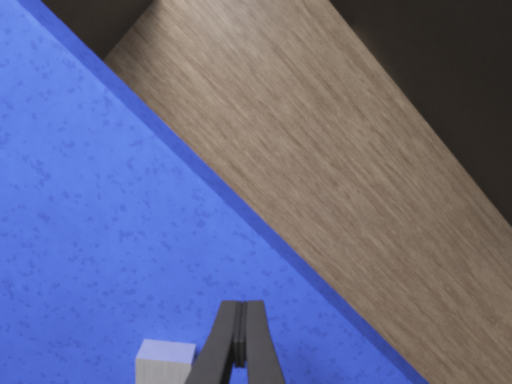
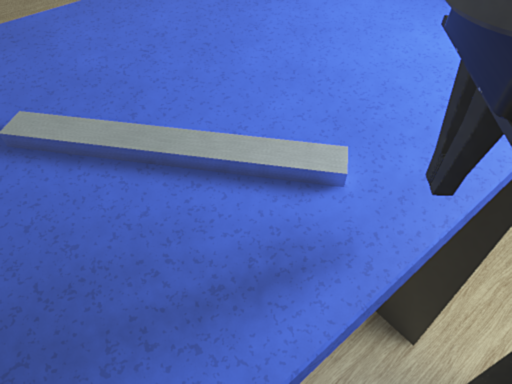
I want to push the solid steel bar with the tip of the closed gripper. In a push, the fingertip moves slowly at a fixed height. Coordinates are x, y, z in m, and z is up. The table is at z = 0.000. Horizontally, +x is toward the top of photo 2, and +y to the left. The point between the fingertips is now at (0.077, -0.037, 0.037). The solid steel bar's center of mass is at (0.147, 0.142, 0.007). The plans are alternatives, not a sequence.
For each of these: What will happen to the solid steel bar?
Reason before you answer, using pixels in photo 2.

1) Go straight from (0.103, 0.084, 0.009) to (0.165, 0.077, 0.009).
Center of mass: (170, 146)
Path: (242, 186) to (252, 129)
Looking along the push, its line passes 0.063 m right of the center of mass.
Pushing on the right turns it counterclockwise.
Answer: It slides, and turns counterclockwise by about 20° (seen from above).

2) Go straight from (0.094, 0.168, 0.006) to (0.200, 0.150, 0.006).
Center of mass: (170, 146)
Path: (122, 198) to (170, 107)
Looking along the push, its line passes 0.017 m left of the center of mass.
Pushing on the left turns it clockwise.
Answer: It slides, and turns clockwise by about 30° (seen from above).

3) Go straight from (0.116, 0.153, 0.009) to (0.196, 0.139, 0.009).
Center of mass: (170, 146)
Path: (149, 173) to (182, 107)
Looking along the push, its line passes 0.006 m left of the center of mass.
Pushing on the left turns it clockwise.
Answer: It slides, and turns clockwise by about 25° (seen from above).
